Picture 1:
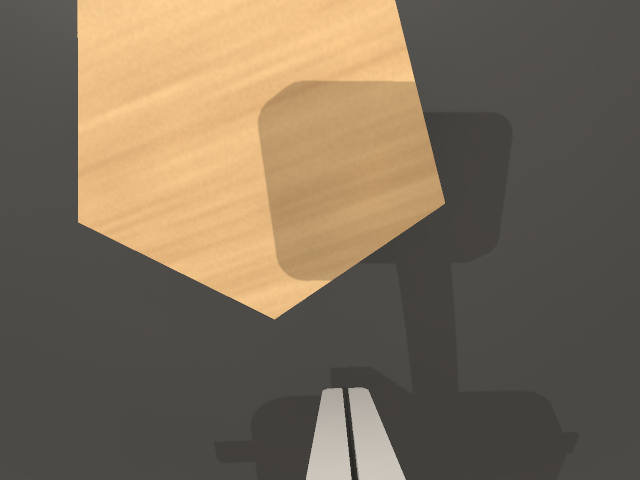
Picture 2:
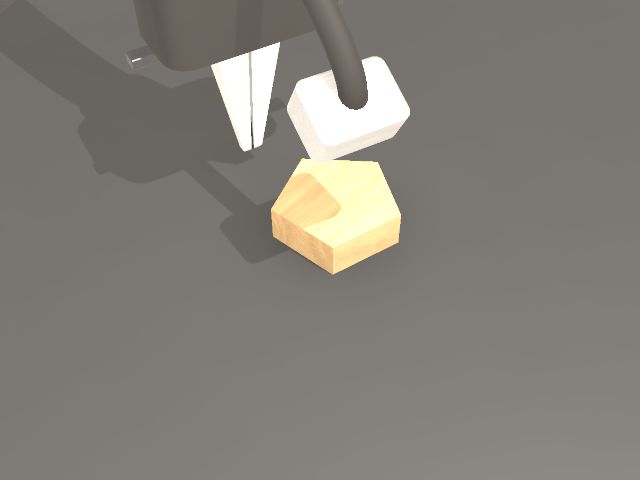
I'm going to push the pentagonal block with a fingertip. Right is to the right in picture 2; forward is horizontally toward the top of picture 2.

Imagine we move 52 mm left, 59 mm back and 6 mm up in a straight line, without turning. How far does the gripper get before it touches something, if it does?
All the way
